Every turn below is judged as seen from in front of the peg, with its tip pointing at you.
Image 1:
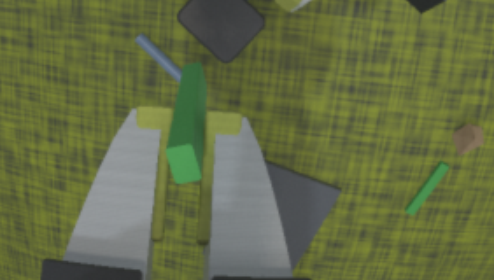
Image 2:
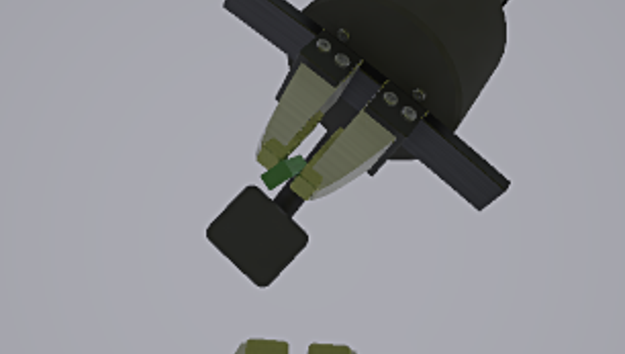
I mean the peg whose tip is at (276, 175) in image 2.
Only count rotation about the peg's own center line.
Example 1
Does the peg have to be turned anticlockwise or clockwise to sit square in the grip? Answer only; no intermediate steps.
Anticlockwise

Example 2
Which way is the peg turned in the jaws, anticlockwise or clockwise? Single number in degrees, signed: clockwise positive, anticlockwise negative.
18.2
